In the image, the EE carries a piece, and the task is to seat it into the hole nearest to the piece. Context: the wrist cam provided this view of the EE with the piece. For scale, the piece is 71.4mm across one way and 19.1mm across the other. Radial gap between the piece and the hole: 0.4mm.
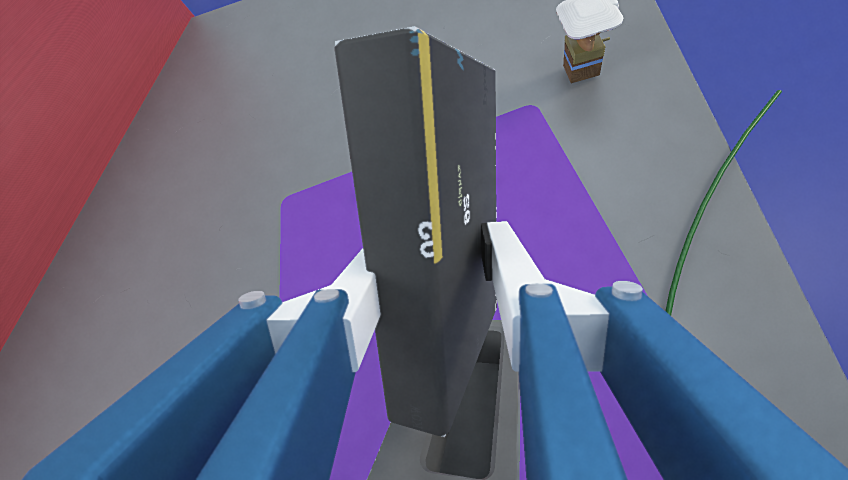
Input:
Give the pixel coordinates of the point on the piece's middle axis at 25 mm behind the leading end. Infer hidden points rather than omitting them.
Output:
(450, 292)
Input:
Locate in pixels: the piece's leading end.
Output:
(453, 352)
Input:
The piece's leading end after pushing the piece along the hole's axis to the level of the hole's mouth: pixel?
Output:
(457, 387)
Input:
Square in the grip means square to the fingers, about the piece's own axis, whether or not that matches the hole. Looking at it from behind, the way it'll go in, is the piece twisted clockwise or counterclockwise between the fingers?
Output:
clockwise
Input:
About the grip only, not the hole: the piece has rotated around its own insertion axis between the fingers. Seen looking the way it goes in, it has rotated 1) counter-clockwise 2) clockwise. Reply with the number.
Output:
2
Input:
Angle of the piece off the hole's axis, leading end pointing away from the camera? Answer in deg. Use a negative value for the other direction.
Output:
-1
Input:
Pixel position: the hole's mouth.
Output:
(471, 381)
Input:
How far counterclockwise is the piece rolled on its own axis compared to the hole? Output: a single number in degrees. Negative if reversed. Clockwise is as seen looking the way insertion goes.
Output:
-7
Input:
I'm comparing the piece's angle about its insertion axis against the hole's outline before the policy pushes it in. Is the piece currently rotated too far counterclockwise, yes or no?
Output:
No.
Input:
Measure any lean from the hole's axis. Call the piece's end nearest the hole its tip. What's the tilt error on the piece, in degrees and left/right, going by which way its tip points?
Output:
3° left
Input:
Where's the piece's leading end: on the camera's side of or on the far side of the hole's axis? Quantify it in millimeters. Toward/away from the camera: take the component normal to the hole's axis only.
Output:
2.4 mm to the camera's side
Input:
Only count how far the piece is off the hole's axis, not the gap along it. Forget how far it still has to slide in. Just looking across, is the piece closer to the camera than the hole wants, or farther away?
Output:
closer
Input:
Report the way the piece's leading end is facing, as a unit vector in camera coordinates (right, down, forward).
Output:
[0.07, 0.94, 0.33]
